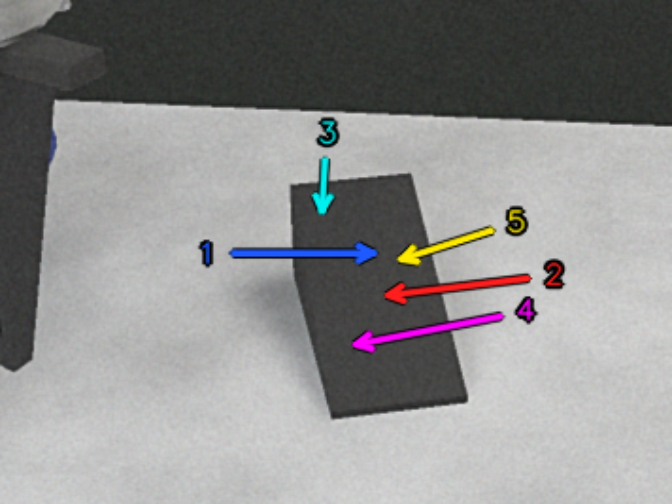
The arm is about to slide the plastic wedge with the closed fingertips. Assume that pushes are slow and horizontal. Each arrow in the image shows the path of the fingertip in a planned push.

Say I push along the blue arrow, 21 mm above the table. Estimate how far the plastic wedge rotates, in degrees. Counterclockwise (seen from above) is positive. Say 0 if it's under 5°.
-19
